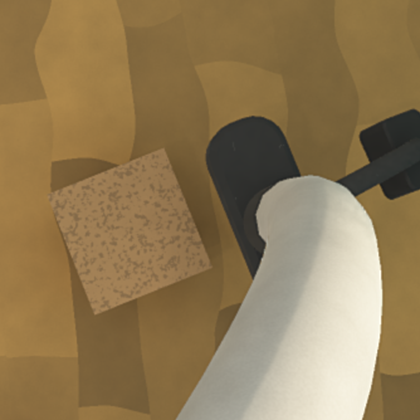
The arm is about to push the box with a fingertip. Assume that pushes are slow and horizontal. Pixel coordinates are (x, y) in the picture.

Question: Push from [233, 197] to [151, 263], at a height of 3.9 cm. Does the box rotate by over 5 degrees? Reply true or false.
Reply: true
